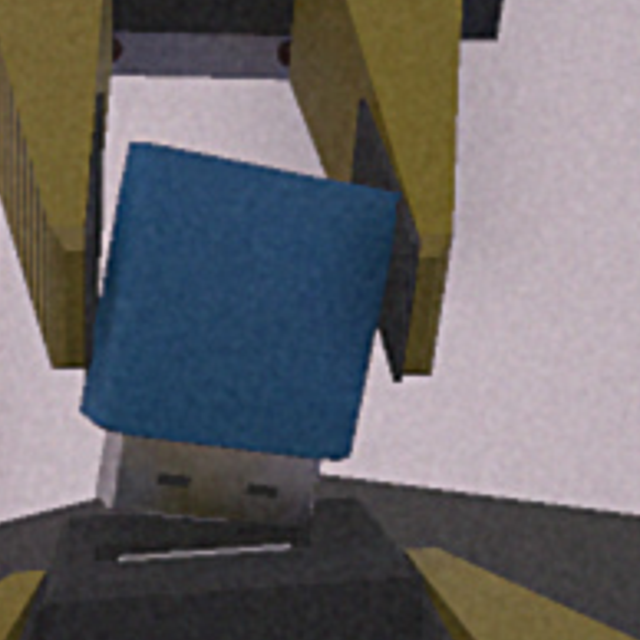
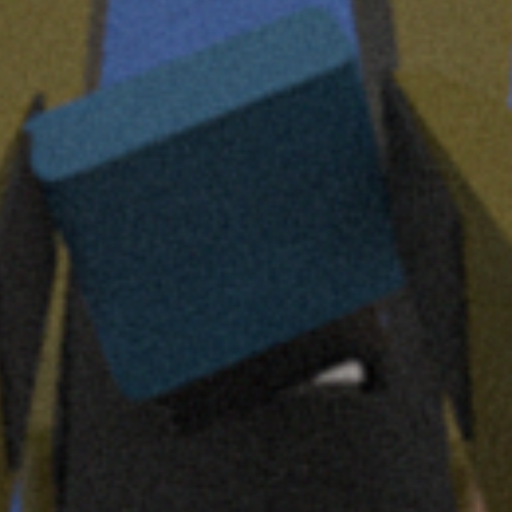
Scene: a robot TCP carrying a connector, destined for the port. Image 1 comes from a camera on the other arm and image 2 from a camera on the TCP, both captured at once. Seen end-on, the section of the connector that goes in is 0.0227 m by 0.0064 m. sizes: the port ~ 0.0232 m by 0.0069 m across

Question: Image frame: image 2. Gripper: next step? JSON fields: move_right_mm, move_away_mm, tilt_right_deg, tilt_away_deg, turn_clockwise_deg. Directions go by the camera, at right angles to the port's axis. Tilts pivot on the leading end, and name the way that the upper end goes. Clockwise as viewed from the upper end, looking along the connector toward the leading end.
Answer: {"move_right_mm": -0.3, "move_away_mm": 2.6, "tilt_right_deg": 14, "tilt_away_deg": 2, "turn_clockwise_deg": 16}

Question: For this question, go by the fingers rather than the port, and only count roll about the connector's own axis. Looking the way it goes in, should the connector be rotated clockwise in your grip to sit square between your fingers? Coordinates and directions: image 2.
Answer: Yes

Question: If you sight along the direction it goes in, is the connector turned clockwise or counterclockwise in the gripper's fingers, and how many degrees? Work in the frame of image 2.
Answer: Counterclockwise, 16 degrees
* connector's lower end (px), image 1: [201, 513]
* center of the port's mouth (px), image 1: [204, 545]
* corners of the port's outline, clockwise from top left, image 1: [95, 545], [309, 530], [318, 546], [93, 562]
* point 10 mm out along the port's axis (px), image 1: [198, 452]
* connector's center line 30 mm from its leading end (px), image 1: [255, 236]
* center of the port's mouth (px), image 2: [270, 367]
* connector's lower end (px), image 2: [273, 369]
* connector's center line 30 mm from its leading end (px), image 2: [205, 149]
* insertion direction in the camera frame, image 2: [-0.01, 0.83, 0.55]
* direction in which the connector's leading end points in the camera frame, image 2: [0.24, 0.81, 0.54]
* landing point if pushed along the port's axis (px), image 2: [272, 389]
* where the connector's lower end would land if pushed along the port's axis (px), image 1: [203, 539]
